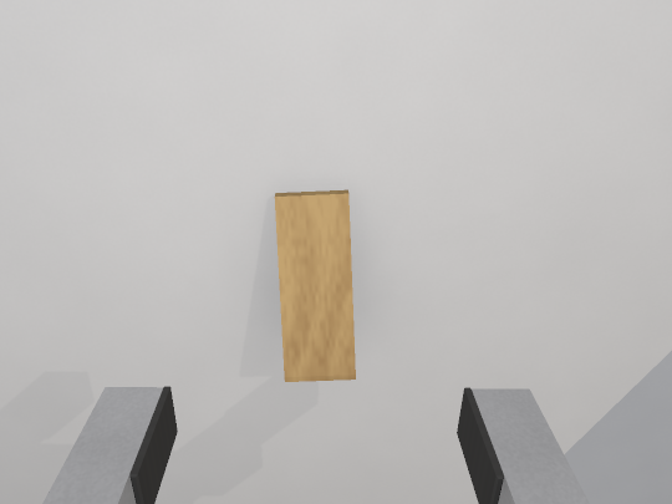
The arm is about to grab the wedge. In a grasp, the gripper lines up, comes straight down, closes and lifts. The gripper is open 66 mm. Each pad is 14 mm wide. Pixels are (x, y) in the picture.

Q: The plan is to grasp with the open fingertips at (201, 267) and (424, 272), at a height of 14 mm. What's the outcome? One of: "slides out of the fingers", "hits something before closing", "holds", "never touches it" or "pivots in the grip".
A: never touches it
